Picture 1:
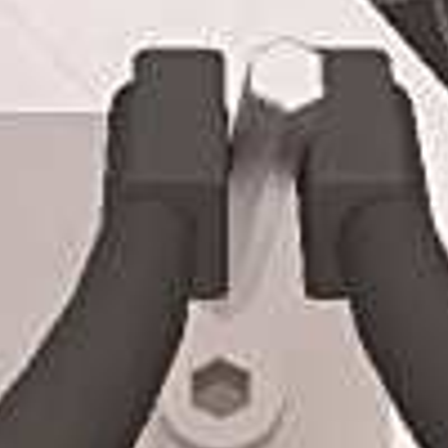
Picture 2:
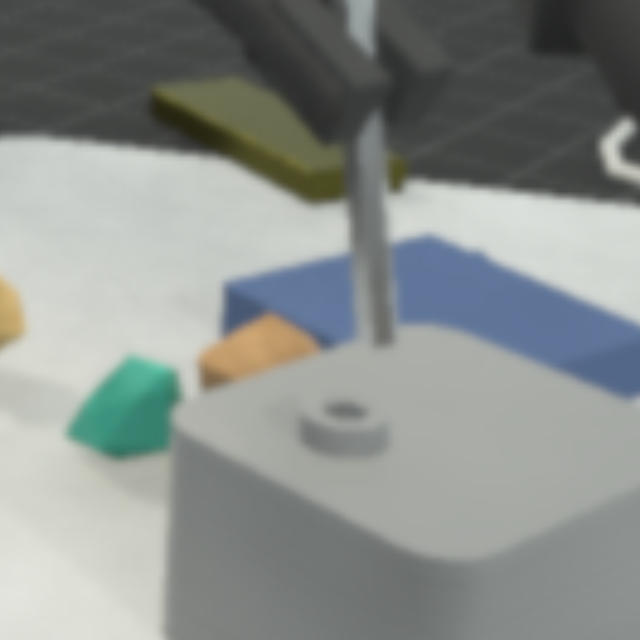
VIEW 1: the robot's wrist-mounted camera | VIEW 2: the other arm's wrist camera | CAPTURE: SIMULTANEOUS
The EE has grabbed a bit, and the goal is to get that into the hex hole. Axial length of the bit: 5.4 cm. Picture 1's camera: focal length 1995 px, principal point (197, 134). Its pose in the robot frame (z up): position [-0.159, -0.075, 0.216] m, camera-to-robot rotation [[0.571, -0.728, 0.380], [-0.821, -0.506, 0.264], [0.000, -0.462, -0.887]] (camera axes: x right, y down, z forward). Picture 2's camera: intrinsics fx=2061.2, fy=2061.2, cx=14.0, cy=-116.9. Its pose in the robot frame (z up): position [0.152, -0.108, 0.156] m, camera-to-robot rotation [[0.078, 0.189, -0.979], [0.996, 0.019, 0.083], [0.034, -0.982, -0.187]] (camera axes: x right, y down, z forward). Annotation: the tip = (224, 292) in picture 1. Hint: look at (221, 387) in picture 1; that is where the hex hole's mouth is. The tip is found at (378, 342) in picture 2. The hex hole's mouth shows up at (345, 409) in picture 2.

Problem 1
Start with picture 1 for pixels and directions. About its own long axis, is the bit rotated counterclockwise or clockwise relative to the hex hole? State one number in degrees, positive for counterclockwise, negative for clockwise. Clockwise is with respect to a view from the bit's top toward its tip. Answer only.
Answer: 0
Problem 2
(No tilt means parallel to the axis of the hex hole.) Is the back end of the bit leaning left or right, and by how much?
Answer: Right, 4°
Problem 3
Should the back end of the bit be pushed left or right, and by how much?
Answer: Left, 4°
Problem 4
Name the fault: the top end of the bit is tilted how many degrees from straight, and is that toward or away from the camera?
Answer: 7 degrees toward the camera
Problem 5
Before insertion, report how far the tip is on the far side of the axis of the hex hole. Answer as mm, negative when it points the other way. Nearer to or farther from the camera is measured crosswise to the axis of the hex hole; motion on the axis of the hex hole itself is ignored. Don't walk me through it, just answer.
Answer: 5
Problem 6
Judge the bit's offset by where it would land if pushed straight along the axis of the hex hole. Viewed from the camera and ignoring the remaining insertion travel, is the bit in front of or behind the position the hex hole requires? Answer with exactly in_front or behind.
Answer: behind
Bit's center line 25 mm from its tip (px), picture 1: (248, 206)
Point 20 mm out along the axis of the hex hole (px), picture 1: (223, 306)
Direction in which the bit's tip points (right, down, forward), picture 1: [-0.07, 0.35, 0.94]
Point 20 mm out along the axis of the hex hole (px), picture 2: (354, 268)
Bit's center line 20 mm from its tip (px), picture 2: (366, 195)
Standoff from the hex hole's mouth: 11 mm
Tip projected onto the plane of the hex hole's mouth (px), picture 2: (372, 423)
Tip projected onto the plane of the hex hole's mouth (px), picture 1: (222, 339)
